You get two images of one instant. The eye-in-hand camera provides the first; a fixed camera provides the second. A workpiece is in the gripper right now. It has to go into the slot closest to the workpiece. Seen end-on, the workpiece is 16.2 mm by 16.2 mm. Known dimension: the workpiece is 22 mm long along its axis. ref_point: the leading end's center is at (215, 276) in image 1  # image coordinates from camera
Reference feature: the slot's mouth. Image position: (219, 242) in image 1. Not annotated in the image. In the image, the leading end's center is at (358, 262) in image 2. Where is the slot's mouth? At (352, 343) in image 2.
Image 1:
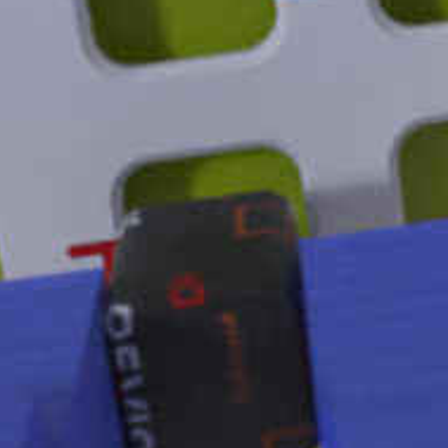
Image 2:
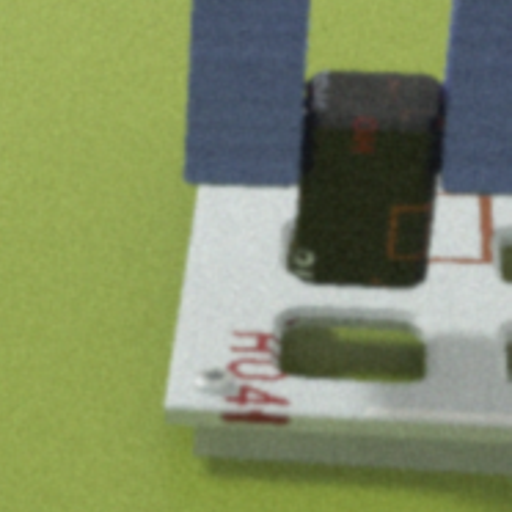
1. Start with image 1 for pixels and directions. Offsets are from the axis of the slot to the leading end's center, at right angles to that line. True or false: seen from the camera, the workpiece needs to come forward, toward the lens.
False
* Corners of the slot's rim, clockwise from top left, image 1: (114, 170), (296, 144), (320, 311), (144, 335)
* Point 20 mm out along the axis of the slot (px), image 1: (216, 326)
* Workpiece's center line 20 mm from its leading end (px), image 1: (215, 373)
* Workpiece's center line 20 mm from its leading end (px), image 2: (373, 111)
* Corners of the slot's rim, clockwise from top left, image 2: (282, 307), (426, 314), (427, 381), (276, 373)
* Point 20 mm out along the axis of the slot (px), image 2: (365, 198)
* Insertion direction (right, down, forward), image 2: [0.07, 0.85, 0.53]
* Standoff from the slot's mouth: 10.9 mm
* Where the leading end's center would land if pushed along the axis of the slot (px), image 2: (352, 340)
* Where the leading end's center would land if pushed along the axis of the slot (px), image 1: (217, 233)
